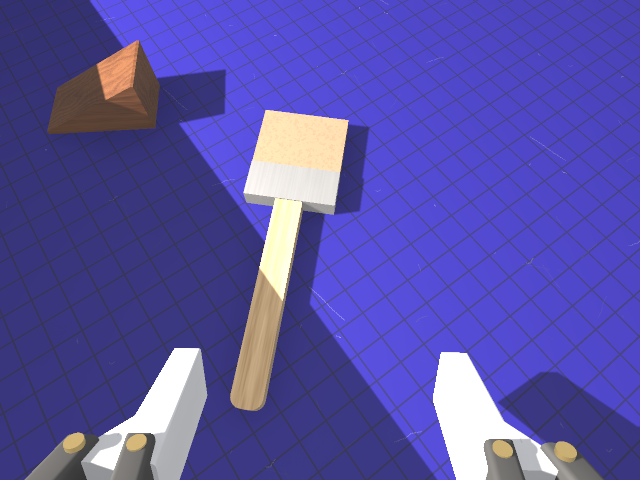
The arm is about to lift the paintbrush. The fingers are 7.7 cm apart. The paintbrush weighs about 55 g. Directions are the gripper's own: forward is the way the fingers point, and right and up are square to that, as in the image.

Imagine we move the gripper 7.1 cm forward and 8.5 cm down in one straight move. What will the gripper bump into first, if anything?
The paintbrush

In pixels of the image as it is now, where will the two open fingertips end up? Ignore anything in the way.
(252, 396) and (387, 398)
